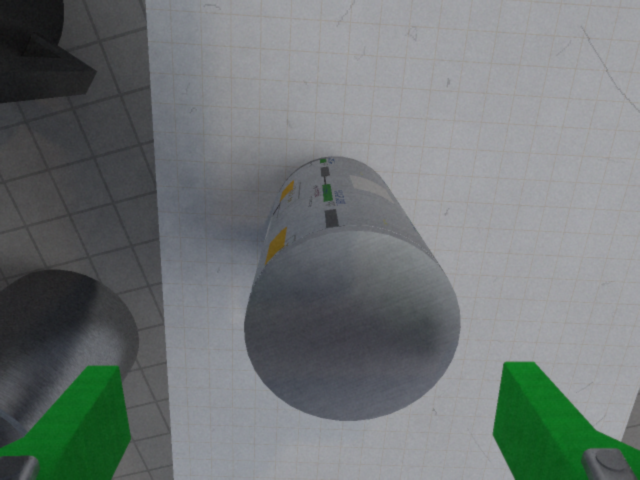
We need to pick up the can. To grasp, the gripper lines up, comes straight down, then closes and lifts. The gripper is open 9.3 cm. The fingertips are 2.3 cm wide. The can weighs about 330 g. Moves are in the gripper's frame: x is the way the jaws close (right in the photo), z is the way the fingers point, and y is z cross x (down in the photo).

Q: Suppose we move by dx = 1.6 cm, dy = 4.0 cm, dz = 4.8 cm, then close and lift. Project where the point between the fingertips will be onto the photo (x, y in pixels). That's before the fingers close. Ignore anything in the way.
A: (354, 403)

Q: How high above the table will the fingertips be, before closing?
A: 10.2 cm

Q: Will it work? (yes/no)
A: no

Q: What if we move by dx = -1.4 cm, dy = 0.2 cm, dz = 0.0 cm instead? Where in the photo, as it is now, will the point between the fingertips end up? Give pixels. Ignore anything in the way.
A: (257, 408)

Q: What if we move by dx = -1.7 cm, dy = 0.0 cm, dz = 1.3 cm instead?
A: (250, 372)
